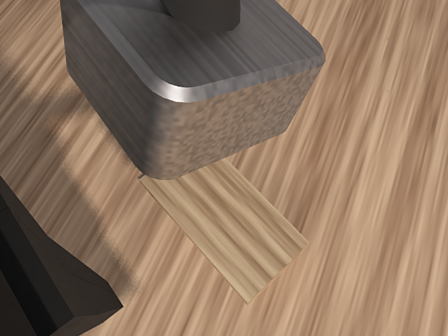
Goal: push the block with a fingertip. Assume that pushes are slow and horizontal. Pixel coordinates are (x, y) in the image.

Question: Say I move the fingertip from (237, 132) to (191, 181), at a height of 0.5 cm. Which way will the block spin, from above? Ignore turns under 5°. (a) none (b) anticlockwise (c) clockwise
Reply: b
